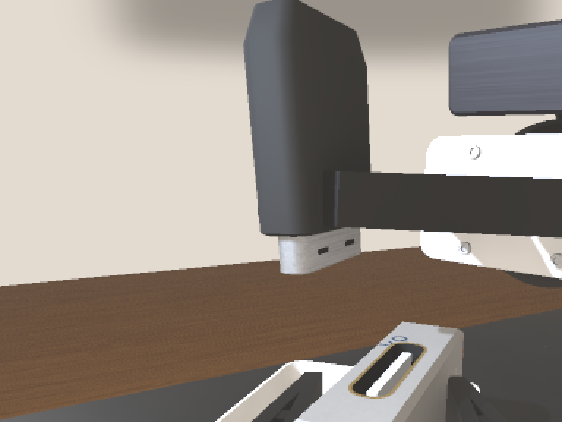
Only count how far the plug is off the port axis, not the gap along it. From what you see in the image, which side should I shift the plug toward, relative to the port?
The right
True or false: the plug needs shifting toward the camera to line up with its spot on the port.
True
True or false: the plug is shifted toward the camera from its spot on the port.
False
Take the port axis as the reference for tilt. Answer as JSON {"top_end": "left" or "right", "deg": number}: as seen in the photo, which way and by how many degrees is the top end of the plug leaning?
{"top_end": "left", "deg": 1.8}
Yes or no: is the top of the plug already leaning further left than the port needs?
yes
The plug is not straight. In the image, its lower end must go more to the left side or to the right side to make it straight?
left
